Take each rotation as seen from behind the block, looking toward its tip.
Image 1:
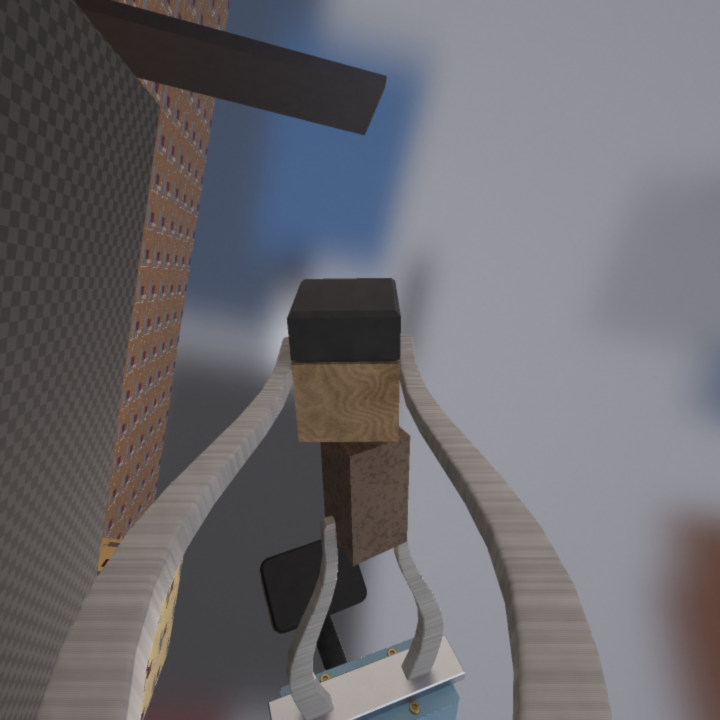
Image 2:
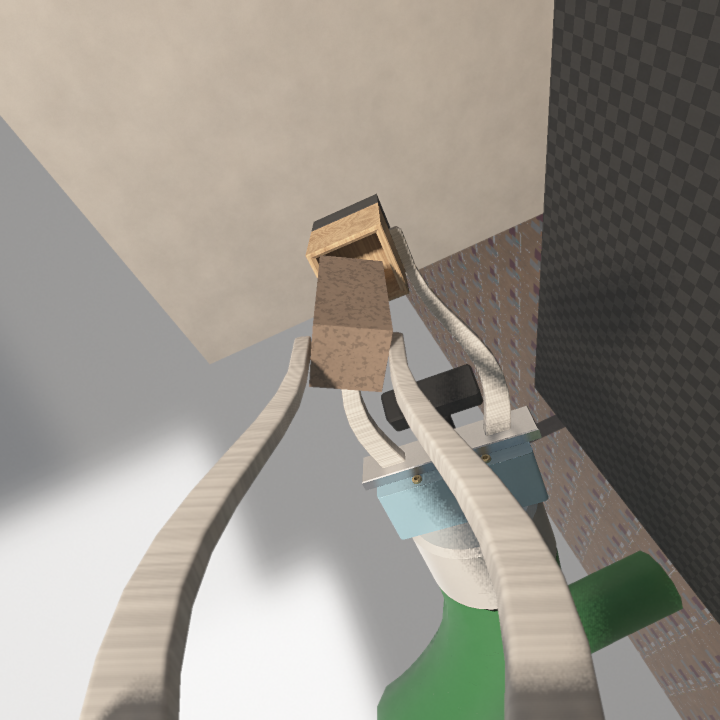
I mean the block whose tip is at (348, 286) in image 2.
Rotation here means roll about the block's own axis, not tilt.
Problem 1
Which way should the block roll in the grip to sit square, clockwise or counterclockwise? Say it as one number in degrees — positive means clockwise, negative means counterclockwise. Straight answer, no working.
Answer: -10
